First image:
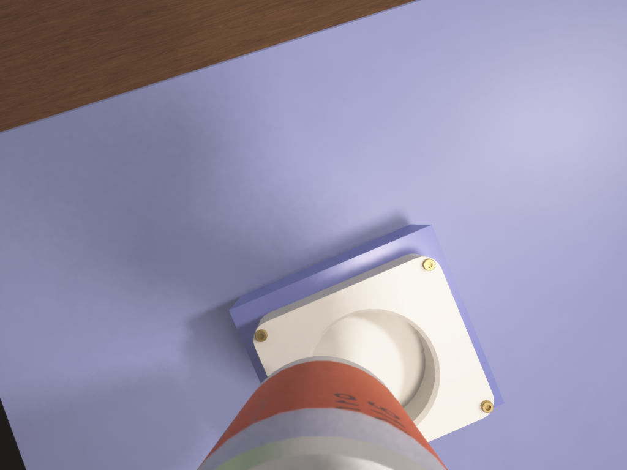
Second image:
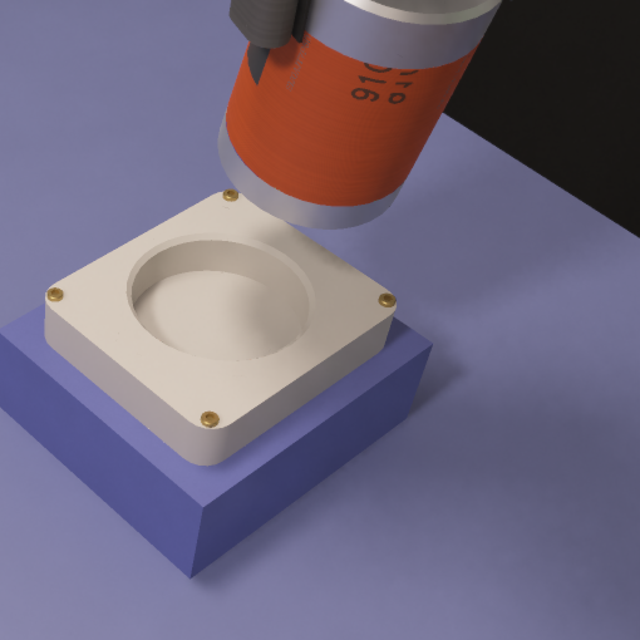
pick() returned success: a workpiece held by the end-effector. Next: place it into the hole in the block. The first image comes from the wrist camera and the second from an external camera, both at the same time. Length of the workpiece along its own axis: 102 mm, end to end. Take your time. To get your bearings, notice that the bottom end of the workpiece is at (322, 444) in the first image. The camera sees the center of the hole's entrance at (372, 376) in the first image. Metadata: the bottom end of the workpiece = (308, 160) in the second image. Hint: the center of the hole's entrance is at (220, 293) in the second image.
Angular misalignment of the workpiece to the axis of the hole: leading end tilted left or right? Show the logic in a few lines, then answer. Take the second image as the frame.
Leading end at (308, 160)
50 mm back along its center line: (356, 48)
If it were straight, that would be at (336, 30)
The difference has a component of 23.0 px right
At about 3.22 px/mm, that's 23.0 / 3.22 = 7.1 mm
Its back end leans asin(7.1 / 50) = 8° that way, so its leading end points left
Answer: Left

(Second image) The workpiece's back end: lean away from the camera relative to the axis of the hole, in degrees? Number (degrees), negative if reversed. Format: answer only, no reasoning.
-8

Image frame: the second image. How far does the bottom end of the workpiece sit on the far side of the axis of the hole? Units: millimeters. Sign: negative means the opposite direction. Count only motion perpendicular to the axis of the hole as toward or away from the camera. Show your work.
The second image: leading end at (308, 160), hole at (220, 293)
The first image: leading end at (322, 444), hole at (372, 376)
Let g be the gap along the axis, d the offset away from the second image's camera, and s the offset to the right in the second image
s ≈ 21.9 mm
In the second image it looks 49.8 mm out along the axis: 0.75 g + 0.66 d - 0.02 s = 49.8
In the first image it looks -28.0 mm across the axis (right is positive): -0.82 d - 0.58 s = -28.0
Solving: g = 50.6 mm, d = 18.7 mm
Answer: 18.7

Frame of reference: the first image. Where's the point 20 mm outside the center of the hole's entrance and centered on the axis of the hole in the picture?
(380, 394)

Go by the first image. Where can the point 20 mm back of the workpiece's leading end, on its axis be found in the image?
(322, 467)

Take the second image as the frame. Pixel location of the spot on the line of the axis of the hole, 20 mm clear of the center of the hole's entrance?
(227, 252)

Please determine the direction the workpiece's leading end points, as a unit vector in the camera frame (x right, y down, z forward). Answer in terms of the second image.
[-0.12, 0.50, 0.86]

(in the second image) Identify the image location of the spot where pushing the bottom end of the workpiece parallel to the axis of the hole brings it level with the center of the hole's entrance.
(284, 270)

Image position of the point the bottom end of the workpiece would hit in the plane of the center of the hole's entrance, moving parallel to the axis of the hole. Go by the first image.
(318, 386)
